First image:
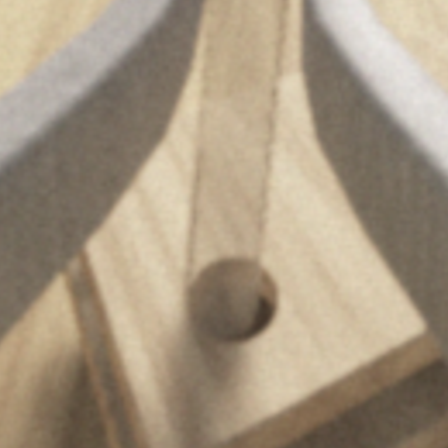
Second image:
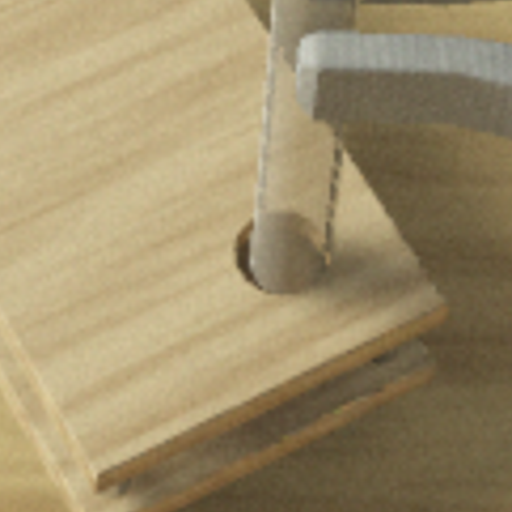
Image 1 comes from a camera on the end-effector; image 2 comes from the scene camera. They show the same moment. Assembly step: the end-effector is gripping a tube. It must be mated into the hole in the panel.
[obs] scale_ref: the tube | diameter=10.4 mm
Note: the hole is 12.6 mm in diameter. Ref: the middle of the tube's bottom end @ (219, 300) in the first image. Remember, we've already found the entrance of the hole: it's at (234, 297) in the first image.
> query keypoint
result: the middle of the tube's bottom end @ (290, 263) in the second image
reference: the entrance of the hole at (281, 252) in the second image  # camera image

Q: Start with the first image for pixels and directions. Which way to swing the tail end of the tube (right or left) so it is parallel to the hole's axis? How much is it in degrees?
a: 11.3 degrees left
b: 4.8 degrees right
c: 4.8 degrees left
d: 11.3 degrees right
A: c

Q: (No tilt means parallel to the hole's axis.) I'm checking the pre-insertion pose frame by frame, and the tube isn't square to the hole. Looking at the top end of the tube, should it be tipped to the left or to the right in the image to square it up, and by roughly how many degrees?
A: To the left, about 4.8°

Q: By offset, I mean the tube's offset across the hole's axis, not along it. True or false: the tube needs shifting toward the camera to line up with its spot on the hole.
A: False

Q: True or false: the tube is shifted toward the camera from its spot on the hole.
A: True
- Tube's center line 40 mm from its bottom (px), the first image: (244, 35)
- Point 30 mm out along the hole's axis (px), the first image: (234, 102)
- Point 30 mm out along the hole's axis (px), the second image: (295, 134)
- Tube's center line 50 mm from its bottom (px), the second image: (313, 29)
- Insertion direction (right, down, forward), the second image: [-0.04, 0.55, 0.83]
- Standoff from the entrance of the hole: 1 mm
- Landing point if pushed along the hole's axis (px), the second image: (290, 265)
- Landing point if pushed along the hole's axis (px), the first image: (219, 303)

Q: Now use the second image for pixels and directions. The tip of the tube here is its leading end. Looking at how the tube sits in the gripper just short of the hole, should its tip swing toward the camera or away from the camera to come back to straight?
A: Its tip should swing 4.7° away from the camera.

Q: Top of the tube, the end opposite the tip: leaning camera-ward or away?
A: Away
